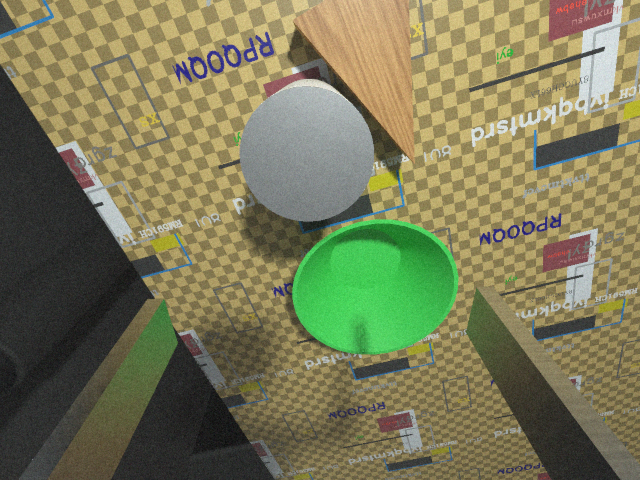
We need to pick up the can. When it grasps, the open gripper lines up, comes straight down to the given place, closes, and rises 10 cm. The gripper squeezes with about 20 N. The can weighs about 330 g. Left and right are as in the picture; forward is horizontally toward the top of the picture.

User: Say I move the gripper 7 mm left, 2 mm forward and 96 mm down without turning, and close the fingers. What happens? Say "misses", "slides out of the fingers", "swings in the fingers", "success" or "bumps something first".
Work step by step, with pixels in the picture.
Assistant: Open fingertips: [219, 210] and [391, 204]
Their height above the table: 97 mm
Way in: clear.
The fingers overlap it by 25 mm from their tips.
They meet a corner or a slope.
That's too steep for friction to hold.
Answer: slides out of the fingers

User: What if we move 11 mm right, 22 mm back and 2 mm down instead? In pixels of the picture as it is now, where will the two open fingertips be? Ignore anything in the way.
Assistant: [214, 357] and [482, 347]

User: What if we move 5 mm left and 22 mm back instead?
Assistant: [170, 364] and [443, 354]

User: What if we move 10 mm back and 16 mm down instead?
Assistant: [192, 310] and [447, 301]
